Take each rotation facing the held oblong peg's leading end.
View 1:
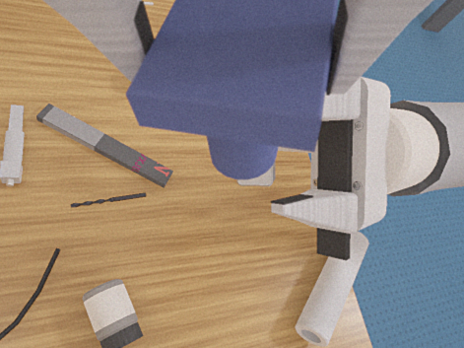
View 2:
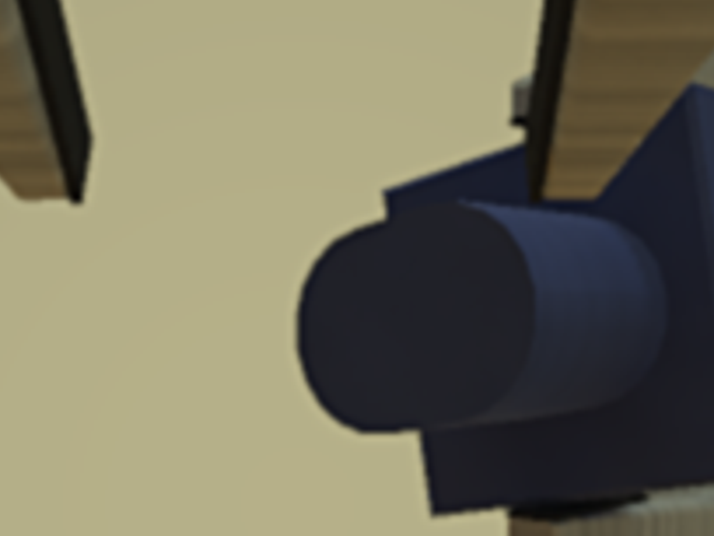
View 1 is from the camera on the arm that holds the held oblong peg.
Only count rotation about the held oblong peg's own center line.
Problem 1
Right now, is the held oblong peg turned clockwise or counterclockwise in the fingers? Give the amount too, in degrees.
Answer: 10° counterclockwise
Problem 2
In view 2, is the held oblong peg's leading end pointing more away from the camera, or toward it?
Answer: Toward
